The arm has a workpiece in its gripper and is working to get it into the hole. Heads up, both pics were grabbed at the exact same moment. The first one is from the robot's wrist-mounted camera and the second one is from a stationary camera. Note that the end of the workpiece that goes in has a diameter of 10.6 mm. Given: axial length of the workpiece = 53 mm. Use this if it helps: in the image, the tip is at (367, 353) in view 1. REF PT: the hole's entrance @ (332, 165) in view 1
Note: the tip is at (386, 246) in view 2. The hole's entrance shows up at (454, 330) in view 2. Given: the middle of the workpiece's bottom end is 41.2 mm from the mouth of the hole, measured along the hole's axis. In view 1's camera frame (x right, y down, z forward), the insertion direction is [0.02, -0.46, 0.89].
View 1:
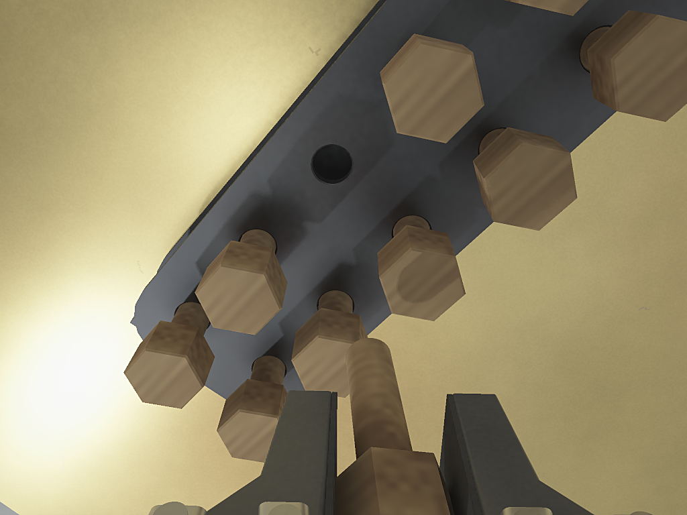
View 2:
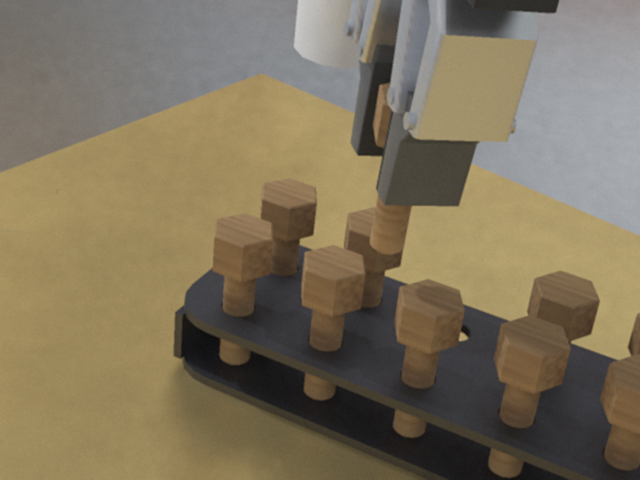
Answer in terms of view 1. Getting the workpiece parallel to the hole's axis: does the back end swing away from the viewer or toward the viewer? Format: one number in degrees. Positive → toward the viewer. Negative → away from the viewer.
0

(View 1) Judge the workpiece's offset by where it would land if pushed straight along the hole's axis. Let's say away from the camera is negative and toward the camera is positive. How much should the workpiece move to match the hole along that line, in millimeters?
+32.2 mm

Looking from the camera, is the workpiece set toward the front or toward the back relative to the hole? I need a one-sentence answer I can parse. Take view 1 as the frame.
It is set toward the back.

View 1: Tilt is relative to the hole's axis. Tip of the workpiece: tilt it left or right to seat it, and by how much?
Right by 5°

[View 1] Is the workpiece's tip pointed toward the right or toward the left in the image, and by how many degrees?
Toward the left, 5°
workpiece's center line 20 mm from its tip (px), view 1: (377, 412)
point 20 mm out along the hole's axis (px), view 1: (328, 191)
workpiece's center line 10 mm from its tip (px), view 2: (391, 220)
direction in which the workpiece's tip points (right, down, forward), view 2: [-0.11, 0.80, 0.59]
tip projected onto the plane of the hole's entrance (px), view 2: (370, 354)
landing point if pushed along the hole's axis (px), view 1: (365, 269)
